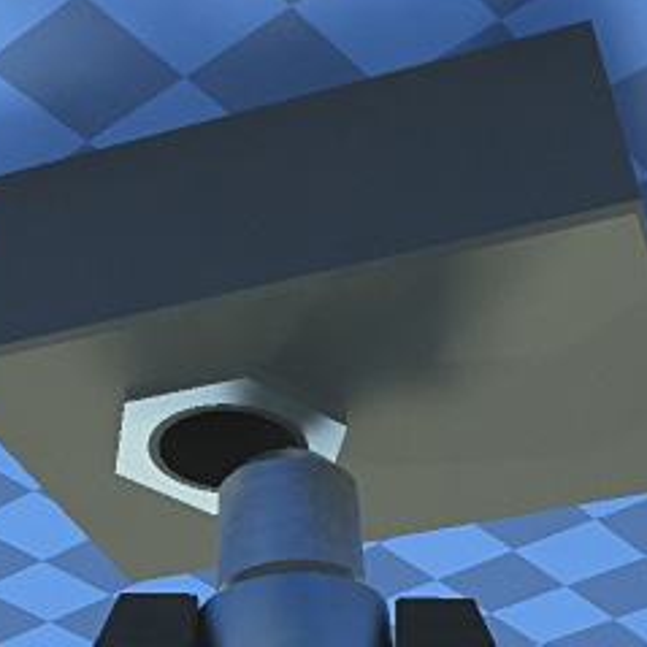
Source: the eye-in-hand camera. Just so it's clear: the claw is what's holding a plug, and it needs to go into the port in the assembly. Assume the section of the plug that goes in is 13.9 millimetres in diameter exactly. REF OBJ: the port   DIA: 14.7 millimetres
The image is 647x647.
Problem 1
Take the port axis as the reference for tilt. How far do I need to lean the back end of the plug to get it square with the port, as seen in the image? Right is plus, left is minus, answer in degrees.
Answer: -3°
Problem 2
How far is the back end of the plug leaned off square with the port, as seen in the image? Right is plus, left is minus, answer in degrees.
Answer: 3°
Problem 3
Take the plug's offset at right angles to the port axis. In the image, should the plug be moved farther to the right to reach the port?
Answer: No
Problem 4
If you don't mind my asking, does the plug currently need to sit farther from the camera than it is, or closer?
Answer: farther
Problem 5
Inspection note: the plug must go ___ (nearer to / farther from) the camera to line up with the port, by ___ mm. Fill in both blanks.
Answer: Farther from, 2 mm
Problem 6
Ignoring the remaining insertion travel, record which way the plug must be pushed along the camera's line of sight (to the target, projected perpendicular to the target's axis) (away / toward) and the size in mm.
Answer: Away, 2 mm
